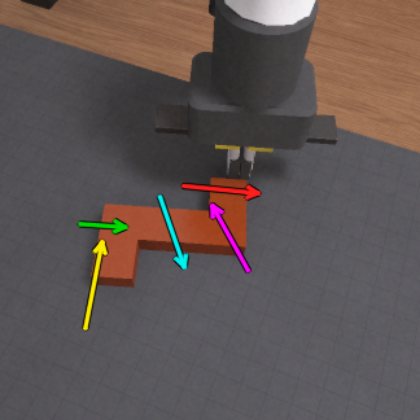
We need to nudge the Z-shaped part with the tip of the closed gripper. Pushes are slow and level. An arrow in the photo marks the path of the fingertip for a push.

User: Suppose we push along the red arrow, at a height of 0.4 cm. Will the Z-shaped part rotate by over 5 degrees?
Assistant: Yes
